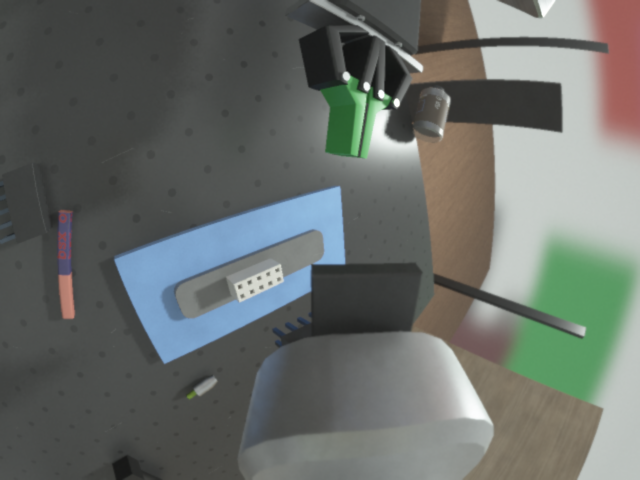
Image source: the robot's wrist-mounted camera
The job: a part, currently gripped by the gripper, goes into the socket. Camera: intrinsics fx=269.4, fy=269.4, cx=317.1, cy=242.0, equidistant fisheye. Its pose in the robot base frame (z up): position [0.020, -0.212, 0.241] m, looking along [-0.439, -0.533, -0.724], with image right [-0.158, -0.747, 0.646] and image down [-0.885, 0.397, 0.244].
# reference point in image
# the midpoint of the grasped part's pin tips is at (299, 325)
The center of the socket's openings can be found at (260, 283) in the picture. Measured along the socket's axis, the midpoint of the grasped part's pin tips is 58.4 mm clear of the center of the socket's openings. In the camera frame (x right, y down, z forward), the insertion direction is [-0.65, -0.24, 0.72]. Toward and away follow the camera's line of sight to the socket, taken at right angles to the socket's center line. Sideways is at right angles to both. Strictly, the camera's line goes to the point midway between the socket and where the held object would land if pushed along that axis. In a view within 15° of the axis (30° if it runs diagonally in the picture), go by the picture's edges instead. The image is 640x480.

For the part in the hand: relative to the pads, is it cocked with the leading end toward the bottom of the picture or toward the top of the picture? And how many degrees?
down, 8°
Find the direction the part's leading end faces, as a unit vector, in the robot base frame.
[-0.13, 0.01, -0.99]
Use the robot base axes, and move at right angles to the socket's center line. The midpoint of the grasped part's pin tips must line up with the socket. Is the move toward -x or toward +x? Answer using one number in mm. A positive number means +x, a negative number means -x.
-0.7
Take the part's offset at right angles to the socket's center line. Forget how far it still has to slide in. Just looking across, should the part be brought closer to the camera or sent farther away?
farther away
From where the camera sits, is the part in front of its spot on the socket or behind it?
in front
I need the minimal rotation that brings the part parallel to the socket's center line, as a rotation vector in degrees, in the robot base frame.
[-1, -7, 0]
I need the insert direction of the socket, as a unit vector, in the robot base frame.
[0.00, 0.00, -1.00]
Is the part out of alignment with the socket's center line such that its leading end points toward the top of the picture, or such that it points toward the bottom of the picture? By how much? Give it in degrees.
down, 4°
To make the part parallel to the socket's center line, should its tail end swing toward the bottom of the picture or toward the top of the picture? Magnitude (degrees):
down, 4°
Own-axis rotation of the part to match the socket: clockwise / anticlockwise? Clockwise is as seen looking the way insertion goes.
anticlockwise
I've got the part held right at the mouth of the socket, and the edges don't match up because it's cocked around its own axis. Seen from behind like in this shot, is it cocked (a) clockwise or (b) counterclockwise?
a
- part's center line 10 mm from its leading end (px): (310, 331)
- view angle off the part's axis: 43°
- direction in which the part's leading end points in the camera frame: [-0.63, -0.12, 0.77]
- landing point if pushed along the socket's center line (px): (251, 287)
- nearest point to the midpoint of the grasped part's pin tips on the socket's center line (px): (310, 319)
